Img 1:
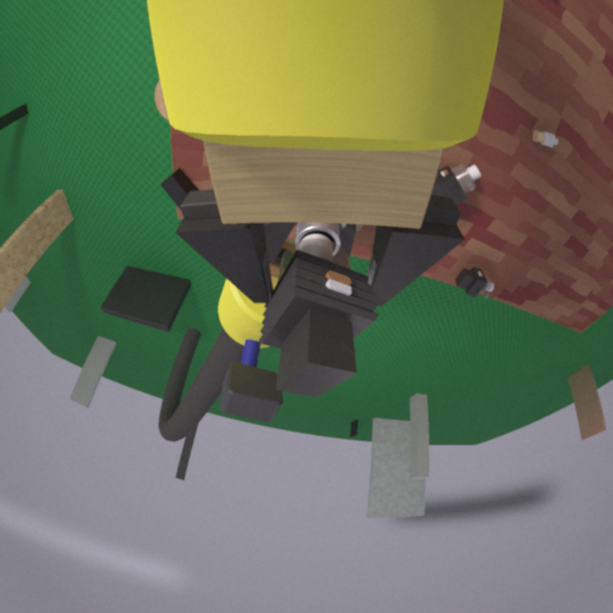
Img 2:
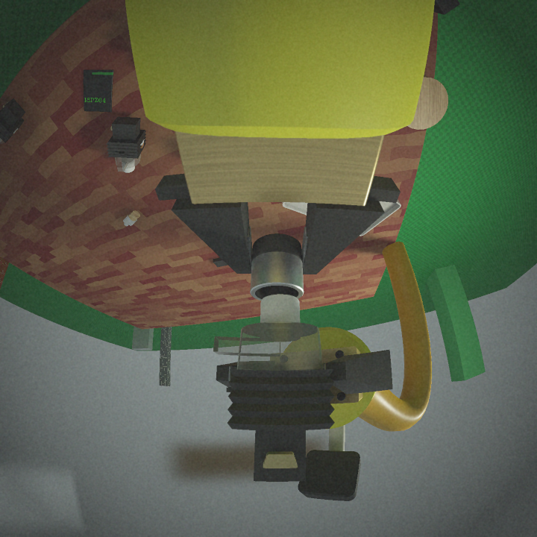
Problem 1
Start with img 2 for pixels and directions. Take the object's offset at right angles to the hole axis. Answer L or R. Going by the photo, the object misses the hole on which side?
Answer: R
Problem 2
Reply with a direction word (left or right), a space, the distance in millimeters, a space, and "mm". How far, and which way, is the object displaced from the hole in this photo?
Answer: right 1.4 mm
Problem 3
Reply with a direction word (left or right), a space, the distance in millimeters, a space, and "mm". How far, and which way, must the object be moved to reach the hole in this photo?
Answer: left 1.4 mm
